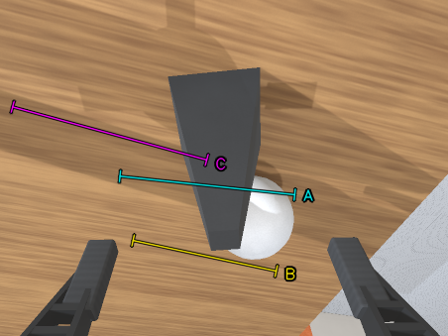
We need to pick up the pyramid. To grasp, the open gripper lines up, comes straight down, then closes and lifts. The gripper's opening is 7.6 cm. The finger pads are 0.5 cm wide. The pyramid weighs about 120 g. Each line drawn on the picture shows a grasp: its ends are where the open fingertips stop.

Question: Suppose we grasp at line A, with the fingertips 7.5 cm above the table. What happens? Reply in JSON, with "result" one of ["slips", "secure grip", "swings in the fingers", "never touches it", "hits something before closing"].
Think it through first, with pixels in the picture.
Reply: Open fingertips: (119, 176) and (294, 194)
Way in: clear.
The fingers overlap it by 2.6 cm from their tips.
Width at the pads: 2.4 cm
Once gripped, the pads press on it about 15° from head-on.
Weight: about 120 g
Center of mass: (218, 138), 0.3 cm horizontally from the middle of where it's gripped
The pads can hold that.
Answer: {"result": "secure grip"}
